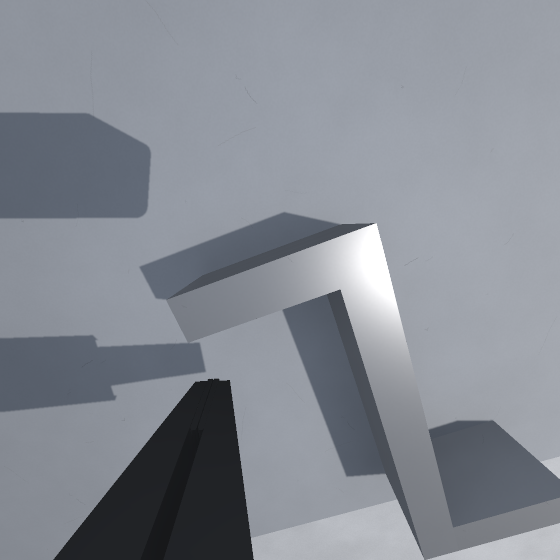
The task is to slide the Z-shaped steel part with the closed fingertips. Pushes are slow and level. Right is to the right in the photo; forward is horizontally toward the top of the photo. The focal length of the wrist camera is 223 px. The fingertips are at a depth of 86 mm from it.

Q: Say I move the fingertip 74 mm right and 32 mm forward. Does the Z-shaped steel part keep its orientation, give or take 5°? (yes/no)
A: no
